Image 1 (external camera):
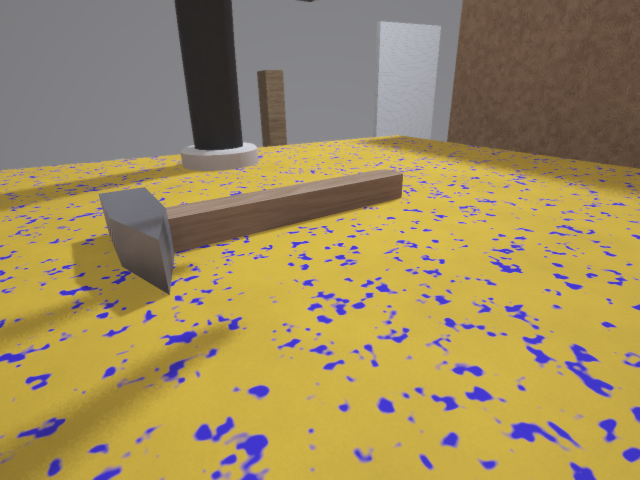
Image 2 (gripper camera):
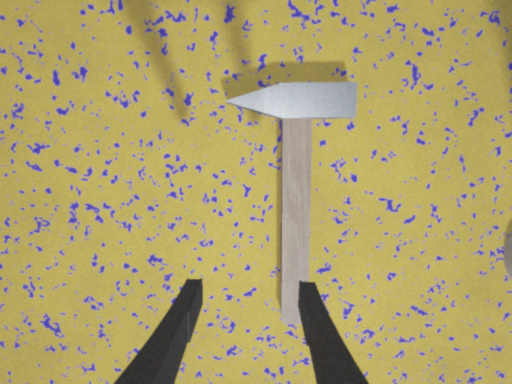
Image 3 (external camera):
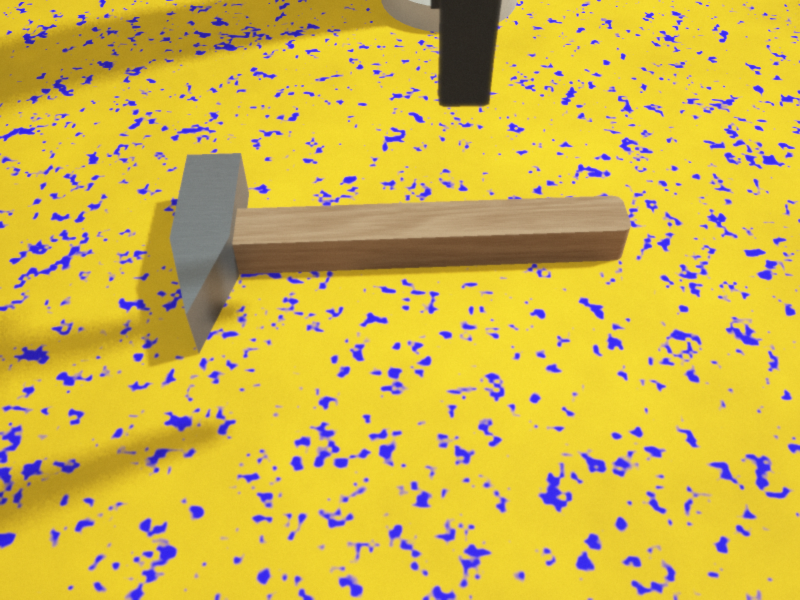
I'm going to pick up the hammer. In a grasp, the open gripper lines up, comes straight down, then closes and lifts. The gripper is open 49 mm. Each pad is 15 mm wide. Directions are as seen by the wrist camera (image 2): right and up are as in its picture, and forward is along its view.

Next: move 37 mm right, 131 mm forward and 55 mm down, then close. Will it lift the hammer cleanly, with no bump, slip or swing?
No

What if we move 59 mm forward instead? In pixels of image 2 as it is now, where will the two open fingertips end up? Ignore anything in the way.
[216, 265] and [287, 266]

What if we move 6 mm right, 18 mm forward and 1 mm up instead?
[217, 280] and [304, 282]
